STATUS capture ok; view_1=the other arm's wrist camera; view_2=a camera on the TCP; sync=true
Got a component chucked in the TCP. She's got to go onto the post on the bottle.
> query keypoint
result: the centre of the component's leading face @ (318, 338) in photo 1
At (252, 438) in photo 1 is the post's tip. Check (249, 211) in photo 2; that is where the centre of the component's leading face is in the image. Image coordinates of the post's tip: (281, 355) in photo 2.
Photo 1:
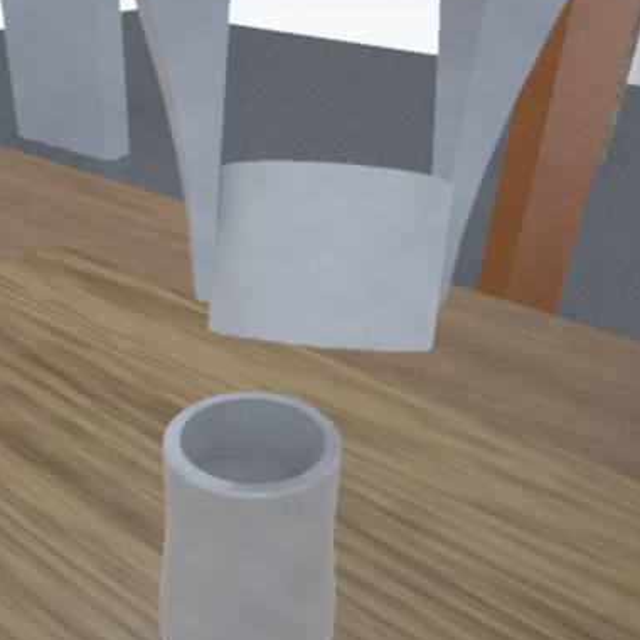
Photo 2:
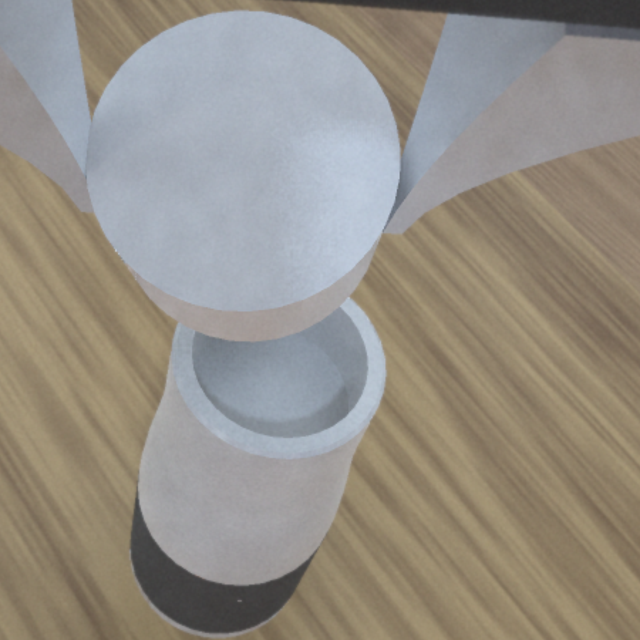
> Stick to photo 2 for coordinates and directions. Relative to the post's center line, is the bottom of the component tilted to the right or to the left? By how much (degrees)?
Right, 4°

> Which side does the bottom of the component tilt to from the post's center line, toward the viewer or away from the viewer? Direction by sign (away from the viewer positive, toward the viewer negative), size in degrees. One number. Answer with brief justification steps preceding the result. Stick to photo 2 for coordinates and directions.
Bottom at (249, 211)
20 mm back along its center line: (245, 174)
If it were straight, that would be at (268, 127)
The difference has a component of 43.6 px toward the viewer
At about 5.4 px/mm, that's 43.6 / 5.4 = 8.1 mm
Its back end leans asin(8.1 / 20) = 24° that way, so its bottom points away from the viewer
Final answer: 24

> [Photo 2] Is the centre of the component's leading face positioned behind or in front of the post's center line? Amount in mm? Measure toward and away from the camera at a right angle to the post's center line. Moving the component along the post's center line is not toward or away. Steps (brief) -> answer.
Photo 2: bottom at (249, 211), post at (281, 355)
Photo 1: bottom at (318, 338), post at (252, 438)
Let g be the gap along the axis, d the offset away from photo 2's camera, and s the offset to the right in photo 2
s ≈ -11.3 mm
In photo 2 it looks 19.7 mm out along the axis: 0.51 g + 0.86 d + 0.05 s = 19.7
In photo 1 it looks 18.9 mm out along the axis: 0.81 g - 0.58 d - 0.02 s = 18.9
Solving: g = 28.0 mm, d = 6.9 mm
Final answer: Behind, 6.9 mm

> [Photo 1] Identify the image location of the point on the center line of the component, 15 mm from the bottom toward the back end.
(326, 255)

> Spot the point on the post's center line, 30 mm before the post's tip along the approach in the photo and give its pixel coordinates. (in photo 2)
(312, 258)

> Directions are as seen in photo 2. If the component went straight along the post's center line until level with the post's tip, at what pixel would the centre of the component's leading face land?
(228, 305)

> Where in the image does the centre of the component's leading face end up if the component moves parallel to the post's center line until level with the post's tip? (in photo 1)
(308, 458)

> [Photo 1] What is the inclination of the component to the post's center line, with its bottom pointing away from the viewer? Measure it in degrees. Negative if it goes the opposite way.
-24

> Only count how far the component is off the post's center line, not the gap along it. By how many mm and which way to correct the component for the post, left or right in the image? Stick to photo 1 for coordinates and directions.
11.8 mm left

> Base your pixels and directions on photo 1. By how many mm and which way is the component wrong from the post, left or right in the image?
11.8 mm right
